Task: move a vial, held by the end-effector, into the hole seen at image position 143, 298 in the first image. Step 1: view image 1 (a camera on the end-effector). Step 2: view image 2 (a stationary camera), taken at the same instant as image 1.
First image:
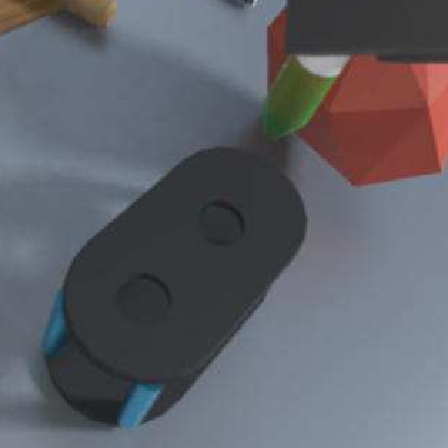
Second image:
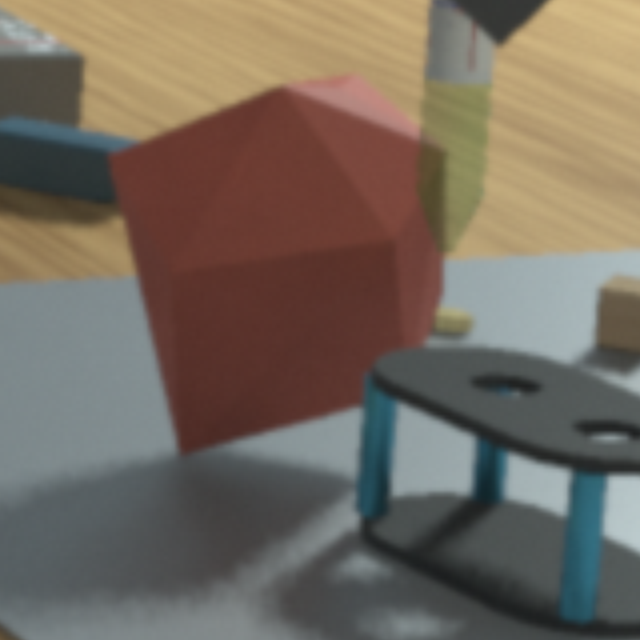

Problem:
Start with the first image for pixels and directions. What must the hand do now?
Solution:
Swing the vial's rear end 2° closer to the camera, pivoting on its tip. Move the vial 6 mm left and 35 mm closer to the camera. Then slide it straight in.
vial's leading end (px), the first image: (269, 135)
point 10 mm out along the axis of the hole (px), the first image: (156, 273)
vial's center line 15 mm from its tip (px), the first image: (299, 88)
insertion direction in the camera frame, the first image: [-0.35, 0.64, 0.68]
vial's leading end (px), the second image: (445, 251)
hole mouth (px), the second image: (610, 429)
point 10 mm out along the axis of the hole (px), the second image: (616, 356)
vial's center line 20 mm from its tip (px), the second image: (455, 108)
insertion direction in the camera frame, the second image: [-0.07, 0.99, 0.15]
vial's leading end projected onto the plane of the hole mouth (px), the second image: (436, 363)
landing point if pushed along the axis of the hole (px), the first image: (245, 179)
